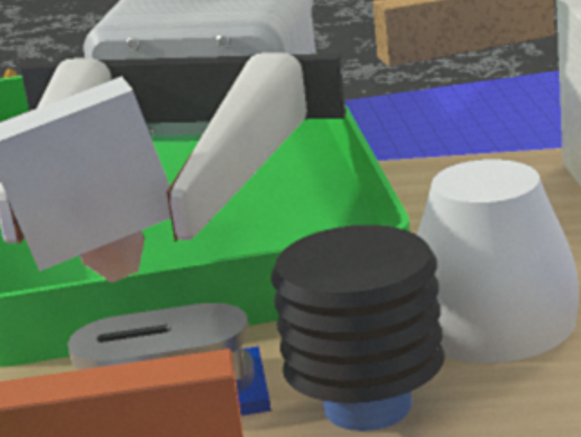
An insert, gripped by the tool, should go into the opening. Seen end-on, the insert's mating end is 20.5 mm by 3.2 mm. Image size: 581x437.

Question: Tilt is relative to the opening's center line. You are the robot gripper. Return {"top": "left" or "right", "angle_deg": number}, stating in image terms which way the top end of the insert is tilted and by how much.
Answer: {"top": "left", "angle_deg": 12}
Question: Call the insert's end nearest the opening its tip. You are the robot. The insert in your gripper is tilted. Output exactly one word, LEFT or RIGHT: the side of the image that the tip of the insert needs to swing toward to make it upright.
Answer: LEFT
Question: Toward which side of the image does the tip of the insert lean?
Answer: Right
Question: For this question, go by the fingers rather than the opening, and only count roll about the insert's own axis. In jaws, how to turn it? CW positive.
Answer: +27°
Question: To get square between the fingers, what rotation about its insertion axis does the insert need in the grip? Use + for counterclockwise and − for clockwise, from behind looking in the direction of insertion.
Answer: -27°
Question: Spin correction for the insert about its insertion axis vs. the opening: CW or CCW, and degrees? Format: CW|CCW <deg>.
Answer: CW 9
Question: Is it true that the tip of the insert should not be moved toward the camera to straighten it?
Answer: Yes
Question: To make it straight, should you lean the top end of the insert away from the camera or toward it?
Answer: toward
